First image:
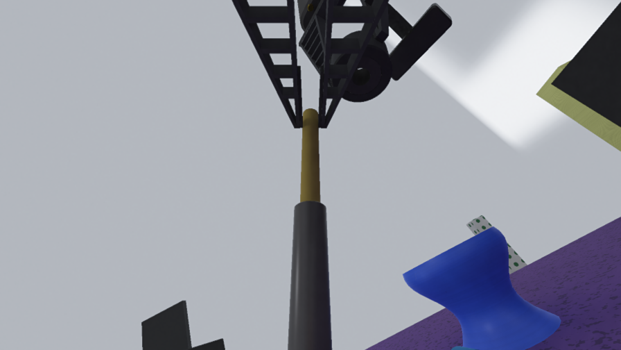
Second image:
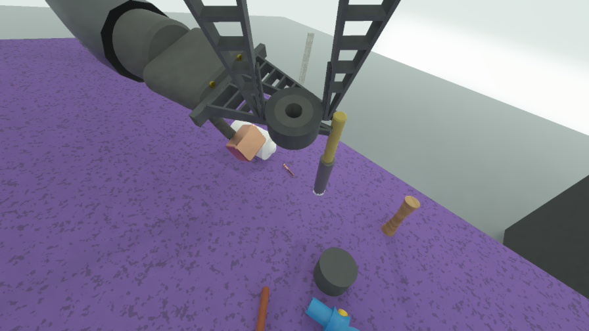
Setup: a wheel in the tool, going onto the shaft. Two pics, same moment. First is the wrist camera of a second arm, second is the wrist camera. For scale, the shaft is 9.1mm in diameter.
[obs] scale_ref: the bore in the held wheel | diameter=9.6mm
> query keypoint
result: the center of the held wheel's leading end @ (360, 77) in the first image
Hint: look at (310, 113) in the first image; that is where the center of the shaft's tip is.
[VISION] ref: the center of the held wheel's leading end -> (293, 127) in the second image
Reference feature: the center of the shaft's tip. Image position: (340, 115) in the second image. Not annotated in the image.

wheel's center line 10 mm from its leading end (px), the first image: (359, 67)
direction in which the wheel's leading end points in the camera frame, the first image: [-0.07, 0.78, -0.62]
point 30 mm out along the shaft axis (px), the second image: (350, 79)
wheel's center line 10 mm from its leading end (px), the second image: (293, 118)
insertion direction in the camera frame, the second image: [0.00, 0.44, 0.90]
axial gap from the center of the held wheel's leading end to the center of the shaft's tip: 4.2 mm
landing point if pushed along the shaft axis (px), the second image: (293, 131)
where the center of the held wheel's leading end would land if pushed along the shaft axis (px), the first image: (362, 82)
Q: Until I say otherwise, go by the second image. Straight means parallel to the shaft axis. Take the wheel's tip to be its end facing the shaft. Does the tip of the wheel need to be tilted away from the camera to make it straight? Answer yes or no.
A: no
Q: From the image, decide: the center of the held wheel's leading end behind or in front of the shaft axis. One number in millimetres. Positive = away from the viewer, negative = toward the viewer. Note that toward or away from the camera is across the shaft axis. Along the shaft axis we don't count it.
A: -17.6
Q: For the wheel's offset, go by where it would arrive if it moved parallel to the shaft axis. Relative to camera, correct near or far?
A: Far
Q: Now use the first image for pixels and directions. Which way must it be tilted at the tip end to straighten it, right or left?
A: right
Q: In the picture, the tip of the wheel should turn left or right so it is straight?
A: right
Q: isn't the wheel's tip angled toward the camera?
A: yes
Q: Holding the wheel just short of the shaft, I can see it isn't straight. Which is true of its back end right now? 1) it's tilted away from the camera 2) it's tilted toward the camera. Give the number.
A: 1
